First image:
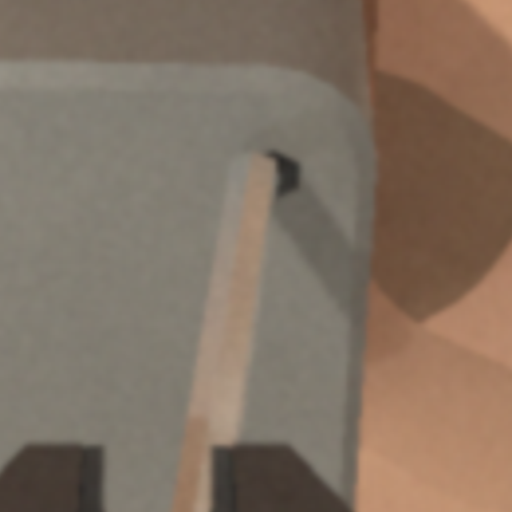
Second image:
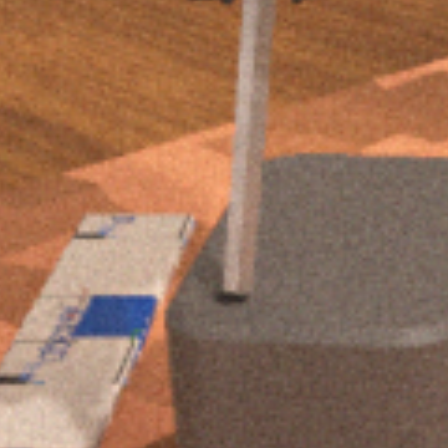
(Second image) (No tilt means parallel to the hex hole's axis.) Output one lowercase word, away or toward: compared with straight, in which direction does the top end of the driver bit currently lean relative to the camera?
away

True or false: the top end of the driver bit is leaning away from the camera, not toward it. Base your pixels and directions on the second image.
True

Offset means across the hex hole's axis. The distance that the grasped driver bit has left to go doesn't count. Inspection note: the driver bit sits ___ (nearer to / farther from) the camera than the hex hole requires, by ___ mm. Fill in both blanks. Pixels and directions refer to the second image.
Nearer to, 2 mm

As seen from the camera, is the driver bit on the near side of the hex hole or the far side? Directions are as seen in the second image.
near

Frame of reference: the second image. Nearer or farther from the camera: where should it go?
farther

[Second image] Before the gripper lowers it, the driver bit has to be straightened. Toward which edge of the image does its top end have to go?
Left

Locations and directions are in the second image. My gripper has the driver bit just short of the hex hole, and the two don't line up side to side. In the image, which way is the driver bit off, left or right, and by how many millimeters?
Right, 1 mm
